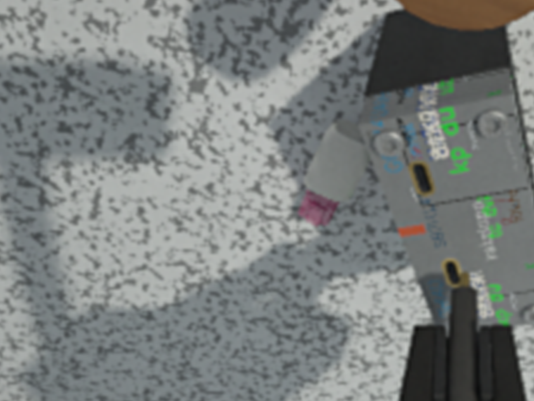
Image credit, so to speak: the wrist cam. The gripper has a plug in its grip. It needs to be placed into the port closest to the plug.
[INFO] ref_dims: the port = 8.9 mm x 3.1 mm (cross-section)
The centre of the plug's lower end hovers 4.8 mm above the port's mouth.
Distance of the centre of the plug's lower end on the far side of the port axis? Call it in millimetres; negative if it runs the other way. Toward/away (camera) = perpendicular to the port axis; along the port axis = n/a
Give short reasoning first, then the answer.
Tip at (464, 282), port at (452, 273)
Gap along the axis ≈ 4.8 mm
Pushed straight in, it lands at (464, 269)
Its miss has a component of 3.3 px nearer to the camera
Scale that way ≈ 2.7 px/mm
Offset = 3.3 / 2.7 = 1.2 mm
Answer: -1.2
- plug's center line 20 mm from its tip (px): (463, 342)
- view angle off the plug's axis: 44°
